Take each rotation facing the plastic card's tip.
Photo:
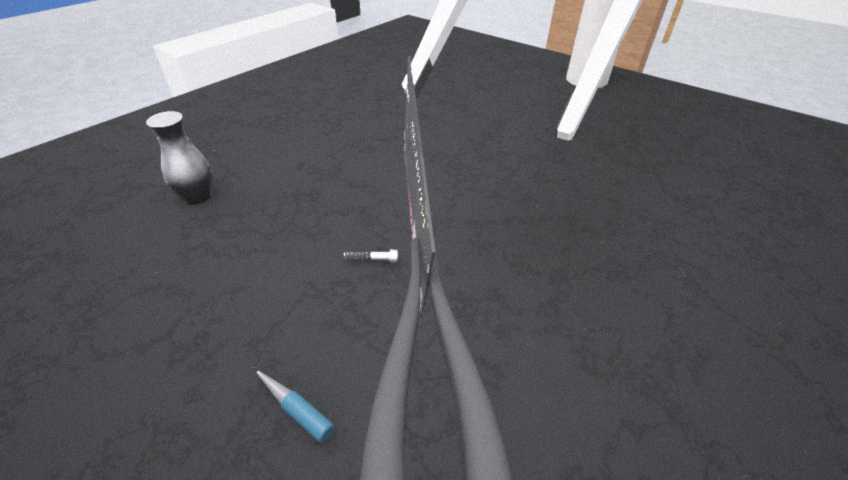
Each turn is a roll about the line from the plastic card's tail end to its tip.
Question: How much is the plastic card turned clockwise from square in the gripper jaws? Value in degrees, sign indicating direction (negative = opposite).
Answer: -2
